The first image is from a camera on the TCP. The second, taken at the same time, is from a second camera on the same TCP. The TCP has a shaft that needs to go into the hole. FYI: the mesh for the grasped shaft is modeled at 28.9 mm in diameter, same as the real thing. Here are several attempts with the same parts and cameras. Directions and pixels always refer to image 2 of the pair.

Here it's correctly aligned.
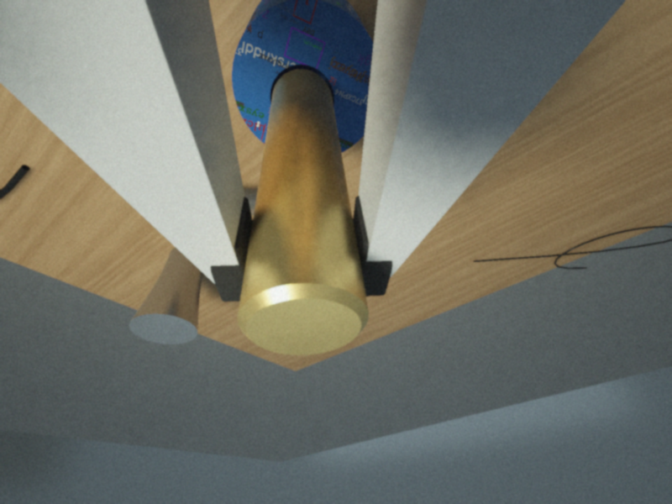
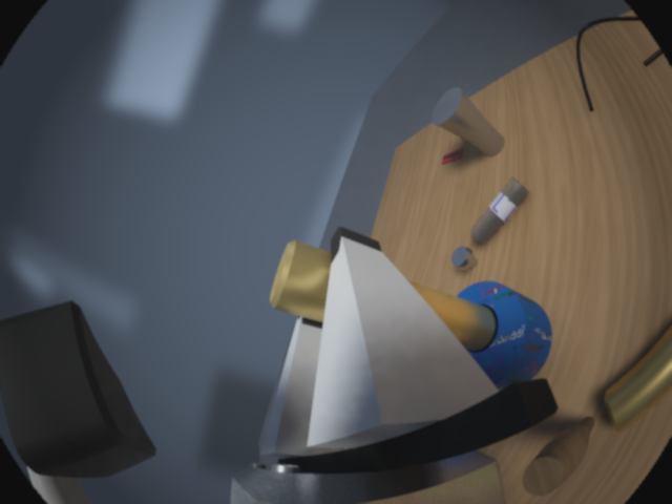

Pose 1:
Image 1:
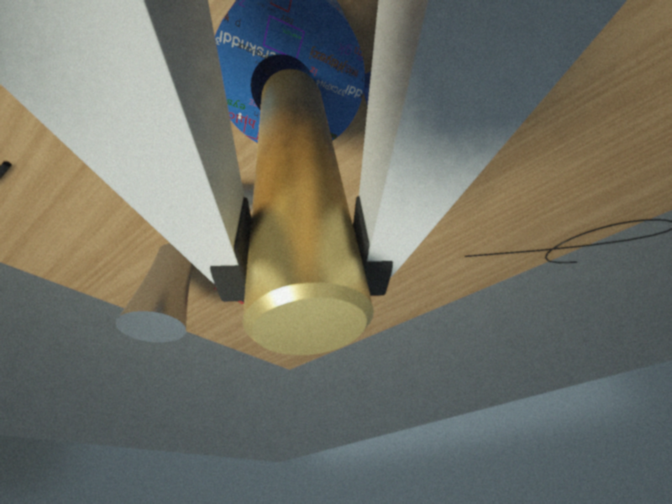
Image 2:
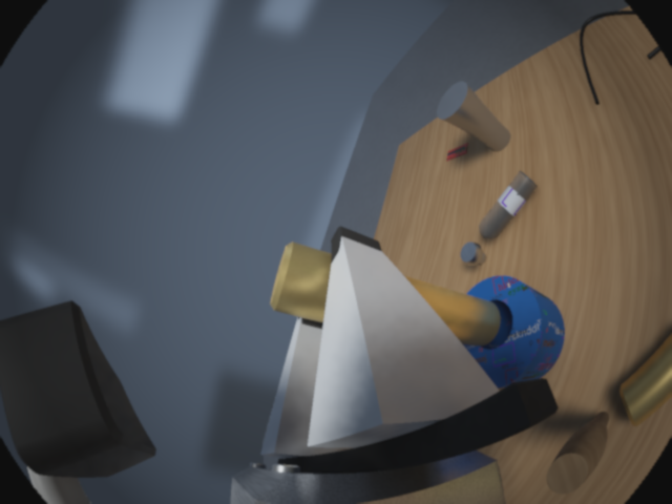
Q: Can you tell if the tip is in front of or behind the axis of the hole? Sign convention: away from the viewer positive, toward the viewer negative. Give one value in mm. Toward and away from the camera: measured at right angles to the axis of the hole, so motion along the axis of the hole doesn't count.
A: +5.0

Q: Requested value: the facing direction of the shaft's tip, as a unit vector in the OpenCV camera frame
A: [0.93, 0.28, 0.25]

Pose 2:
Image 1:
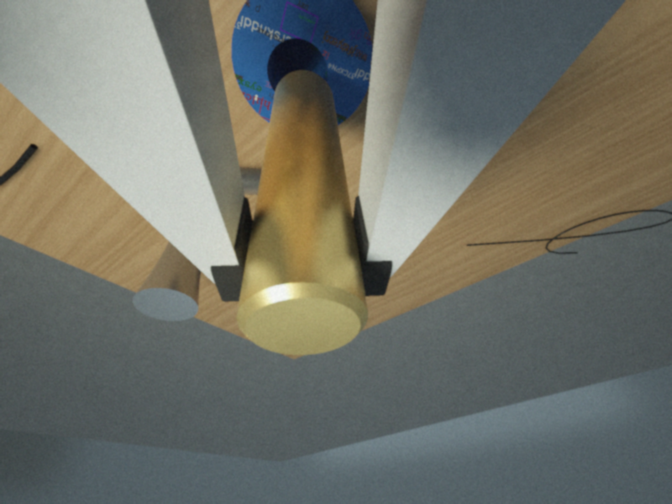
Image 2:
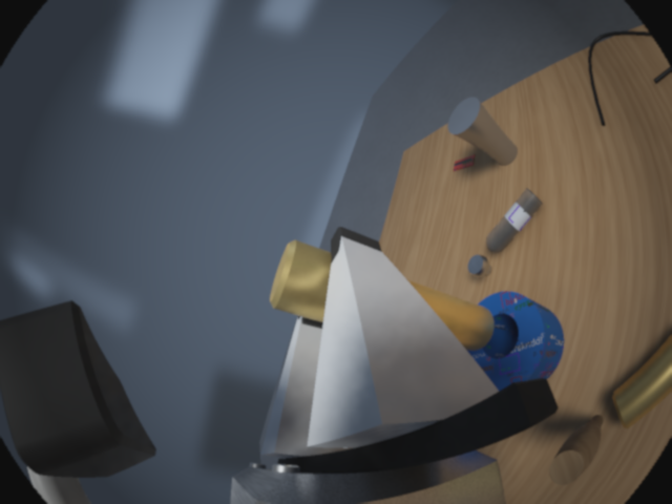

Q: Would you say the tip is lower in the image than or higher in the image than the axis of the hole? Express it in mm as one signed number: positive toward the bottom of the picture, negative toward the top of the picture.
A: -1.9

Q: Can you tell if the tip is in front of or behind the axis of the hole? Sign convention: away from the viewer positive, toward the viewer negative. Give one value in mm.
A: +6.2

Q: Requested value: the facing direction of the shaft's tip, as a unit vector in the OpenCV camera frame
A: [0.90, 0.33, 0.28]

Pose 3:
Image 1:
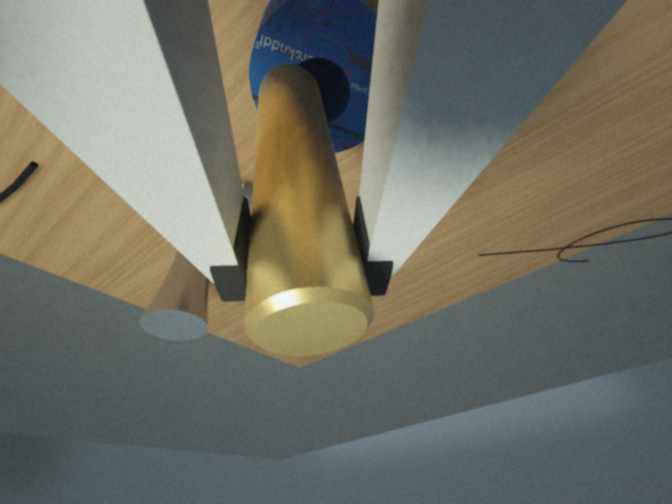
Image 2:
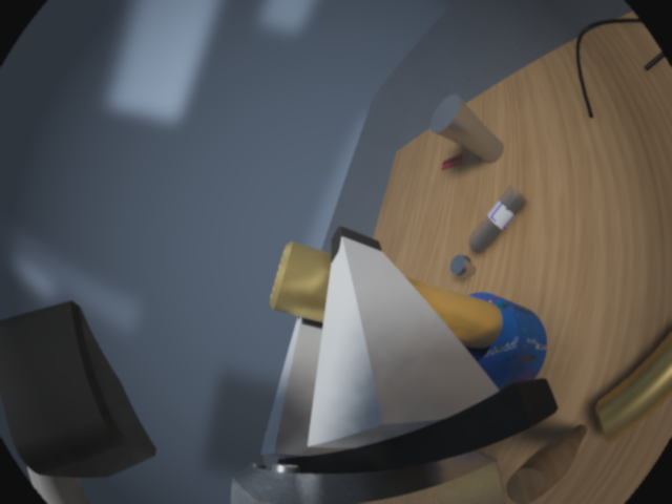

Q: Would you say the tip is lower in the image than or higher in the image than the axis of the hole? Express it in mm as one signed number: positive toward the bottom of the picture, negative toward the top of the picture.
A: -9.8

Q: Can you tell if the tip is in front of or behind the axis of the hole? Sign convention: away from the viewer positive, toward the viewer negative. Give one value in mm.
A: -9.9

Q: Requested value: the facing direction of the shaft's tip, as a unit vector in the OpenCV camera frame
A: [0.93, 0.29, 0.22]

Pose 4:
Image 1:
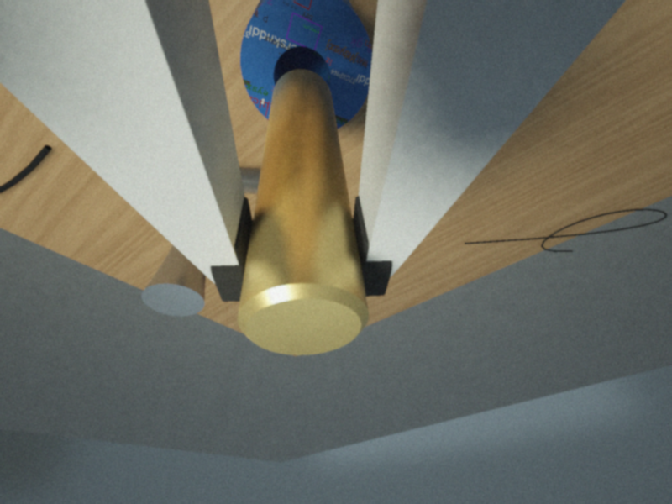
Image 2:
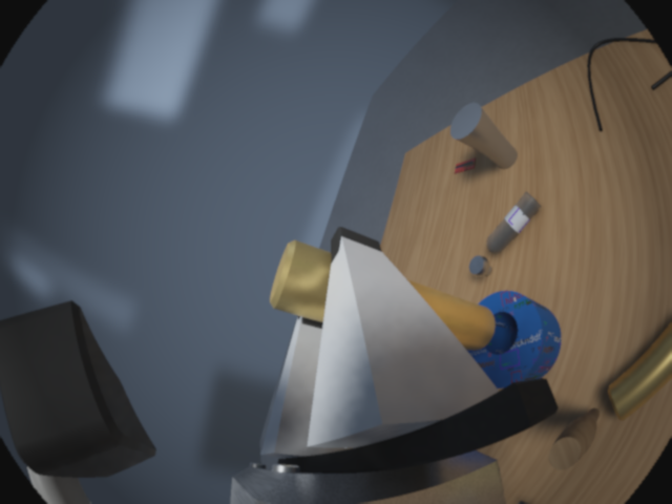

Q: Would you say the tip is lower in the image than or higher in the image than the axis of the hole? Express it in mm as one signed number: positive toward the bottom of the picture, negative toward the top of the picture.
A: 0.0

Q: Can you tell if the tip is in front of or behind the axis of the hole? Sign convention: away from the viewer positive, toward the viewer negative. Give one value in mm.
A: +0.1

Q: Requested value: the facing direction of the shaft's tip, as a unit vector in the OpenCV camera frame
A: [0.91, 0.32, 0.27]

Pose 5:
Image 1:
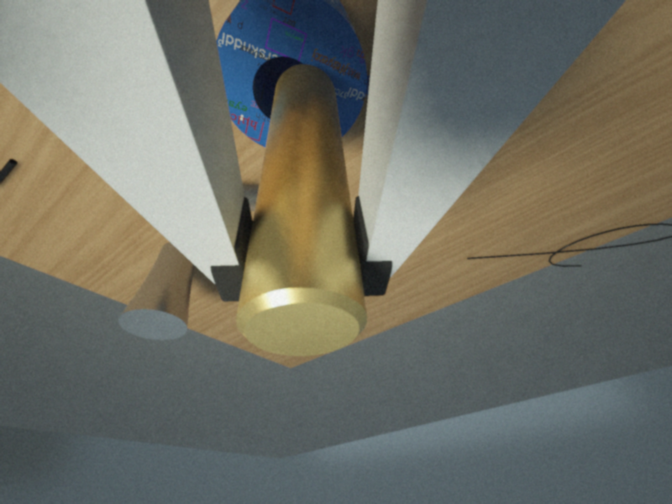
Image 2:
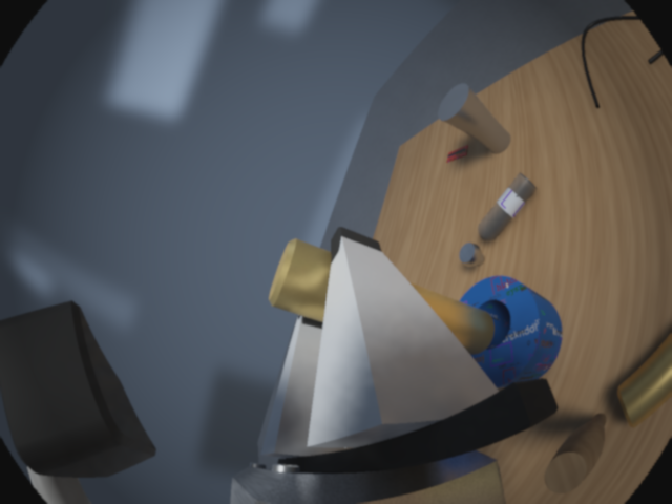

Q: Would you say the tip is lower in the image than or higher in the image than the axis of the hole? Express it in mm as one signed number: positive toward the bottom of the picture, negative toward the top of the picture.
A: +6.9

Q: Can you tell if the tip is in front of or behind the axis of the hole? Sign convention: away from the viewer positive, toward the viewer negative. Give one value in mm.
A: +6.7

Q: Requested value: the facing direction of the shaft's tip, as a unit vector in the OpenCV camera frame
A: [0.90, 0.35, 0.26]
